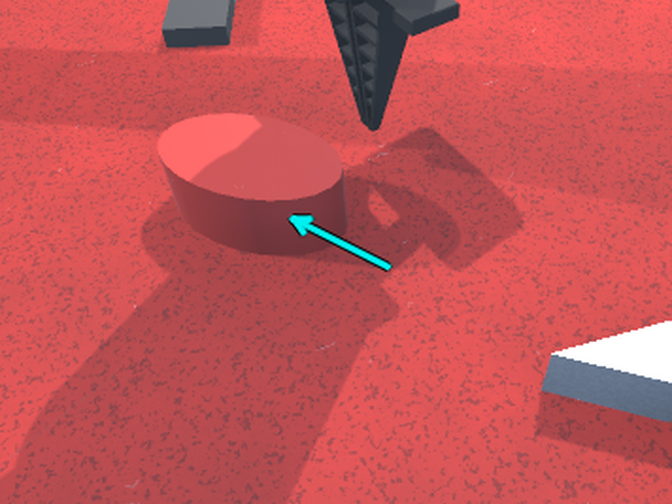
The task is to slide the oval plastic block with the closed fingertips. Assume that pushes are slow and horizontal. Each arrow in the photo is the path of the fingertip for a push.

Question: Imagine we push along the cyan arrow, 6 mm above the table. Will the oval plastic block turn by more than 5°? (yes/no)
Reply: no
